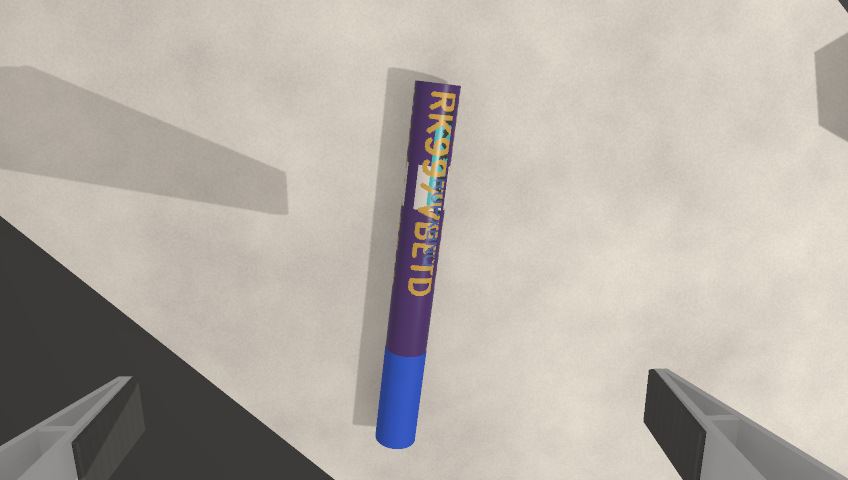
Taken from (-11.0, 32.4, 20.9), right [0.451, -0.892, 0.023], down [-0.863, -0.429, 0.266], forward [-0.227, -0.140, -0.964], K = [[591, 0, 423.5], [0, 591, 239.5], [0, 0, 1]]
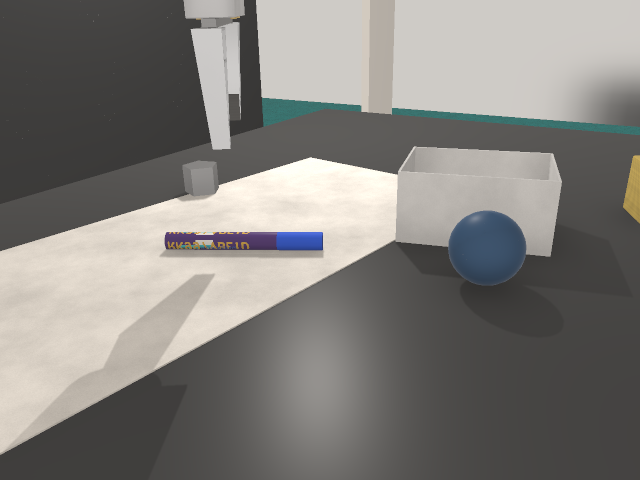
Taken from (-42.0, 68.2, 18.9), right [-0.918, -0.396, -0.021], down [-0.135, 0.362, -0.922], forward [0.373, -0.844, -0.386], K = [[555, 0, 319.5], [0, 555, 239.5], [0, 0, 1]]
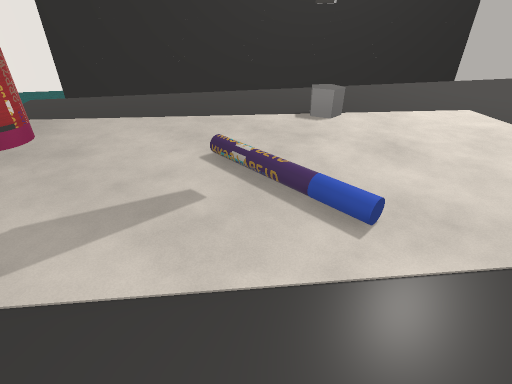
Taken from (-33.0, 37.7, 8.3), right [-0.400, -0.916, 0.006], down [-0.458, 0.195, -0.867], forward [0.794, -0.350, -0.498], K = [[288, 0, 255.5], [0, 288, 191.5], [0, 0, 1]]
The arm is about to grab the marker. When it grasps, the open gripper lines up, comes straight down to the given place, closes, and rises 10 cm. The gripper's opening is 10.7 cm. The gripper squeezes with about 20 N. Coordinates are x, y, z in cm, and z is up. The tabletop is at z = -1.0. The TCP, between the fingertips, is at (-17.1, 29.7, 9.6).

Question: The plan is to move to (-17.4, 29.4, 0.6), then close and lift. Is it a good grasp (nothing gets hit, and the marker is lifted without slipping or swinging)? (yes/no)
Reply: no

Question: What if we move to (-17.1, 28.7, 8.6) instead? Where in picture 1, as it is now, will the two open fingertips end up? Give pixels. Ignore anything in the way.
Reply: (206, 396) and (666, 389)

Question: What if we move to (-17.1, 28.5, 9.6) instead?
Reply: (198, 426) and (693, 417)
